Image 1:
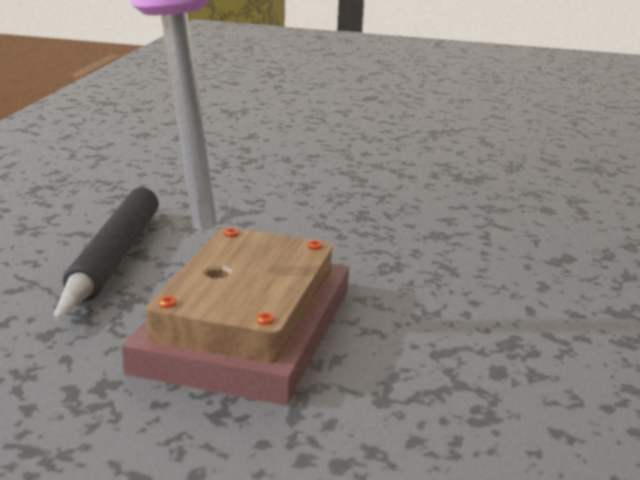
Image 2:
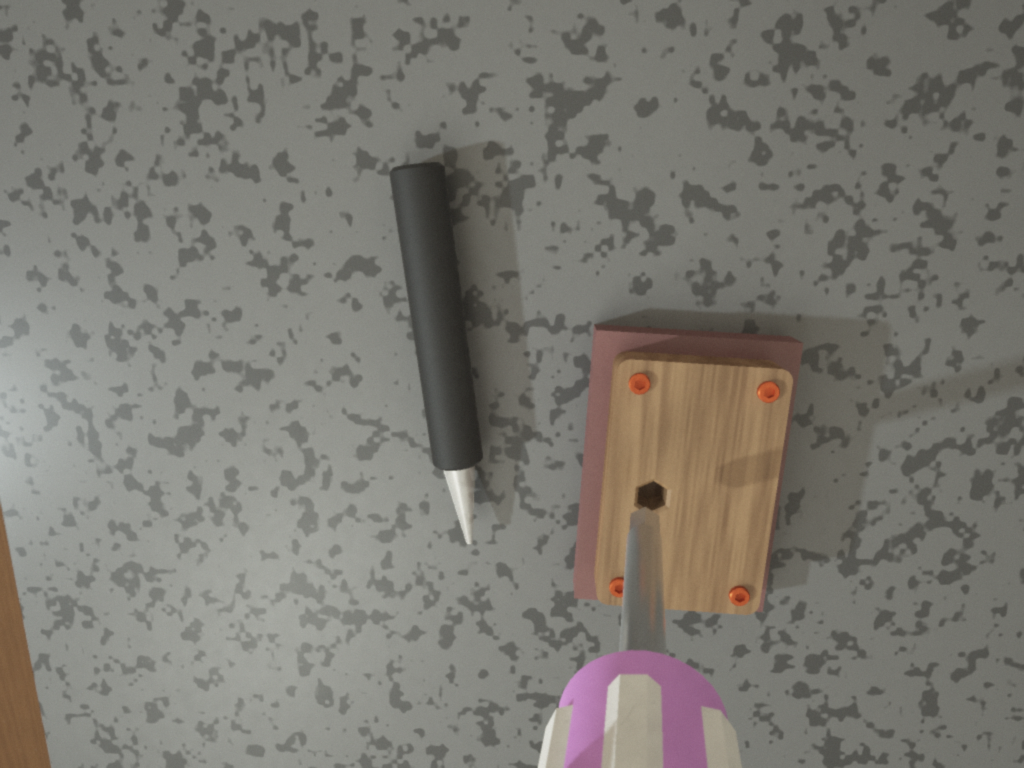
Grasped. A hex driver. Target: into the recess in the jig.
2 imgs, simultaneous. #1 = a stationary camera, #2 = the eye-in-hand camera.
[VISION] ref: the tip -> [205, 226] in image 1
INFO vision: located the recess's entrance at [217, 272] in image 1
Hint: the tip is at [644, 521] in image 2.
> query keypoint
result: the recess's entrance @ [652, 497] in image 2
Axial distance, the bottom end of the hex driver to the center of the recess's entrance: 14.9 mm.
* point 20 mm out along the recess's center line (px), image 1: [216, 213]
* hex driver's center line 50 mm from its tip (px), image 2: [642, 648]
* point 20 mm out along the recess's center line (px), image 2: [665, 532]
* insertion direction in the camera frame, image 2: [0.04, -0.24, 0.97]
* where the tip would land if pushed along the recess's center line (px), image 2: [636, 496]
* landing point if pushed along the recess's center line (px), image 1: [206, 269]
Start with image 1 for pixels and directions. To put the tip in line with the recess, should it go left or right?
right
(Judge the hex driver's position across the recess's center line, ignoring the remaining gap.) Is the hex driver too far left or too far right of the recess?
left
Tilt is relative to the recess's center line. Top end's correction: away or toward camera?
toward
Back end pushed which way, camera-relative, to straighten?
Toward the camera.
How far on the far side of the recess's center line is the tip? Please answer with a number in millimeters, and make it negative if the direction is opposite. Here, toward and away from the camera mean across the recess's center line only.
1.6
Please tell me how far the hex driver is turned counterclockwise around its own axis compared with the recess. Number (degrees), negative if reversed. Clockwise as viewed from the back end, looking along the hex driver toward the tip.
2
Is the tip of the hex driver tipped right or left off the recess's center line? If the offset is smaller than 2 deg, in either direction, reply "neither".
right
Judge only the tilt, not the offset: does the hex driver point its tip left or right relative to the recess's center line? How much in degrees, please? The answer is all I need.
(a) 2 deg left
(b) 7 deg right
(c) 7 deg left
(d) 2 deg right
b
